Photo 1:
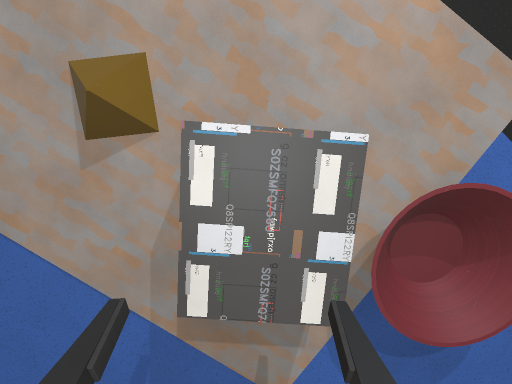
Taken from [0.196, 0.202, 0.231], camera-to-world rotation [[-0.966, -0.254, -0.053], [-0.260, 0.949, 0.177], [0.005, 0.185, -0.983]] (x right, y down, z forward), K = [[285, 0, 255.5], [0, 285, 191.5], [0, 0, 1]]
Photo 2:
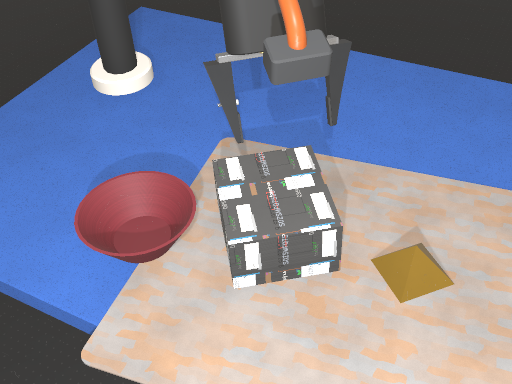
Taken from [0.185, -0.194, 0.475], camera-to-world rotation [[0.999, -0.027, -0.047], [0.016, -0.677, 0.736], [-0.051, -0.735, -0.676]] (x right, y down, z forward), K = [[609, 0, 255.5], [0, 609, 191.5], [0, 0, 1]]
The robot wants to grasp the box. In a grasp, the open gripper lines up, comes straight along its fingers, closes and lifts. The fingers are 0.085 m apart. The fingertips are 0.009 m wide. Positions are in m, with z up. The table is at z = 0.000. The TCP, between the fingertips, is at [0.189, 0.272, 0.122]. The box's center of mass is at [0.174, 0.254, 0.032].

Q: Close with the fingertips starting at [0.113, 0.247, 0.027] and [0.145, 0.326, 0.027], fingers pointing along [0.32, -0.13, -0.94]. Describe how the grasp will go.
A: It slips out as the fingers close.
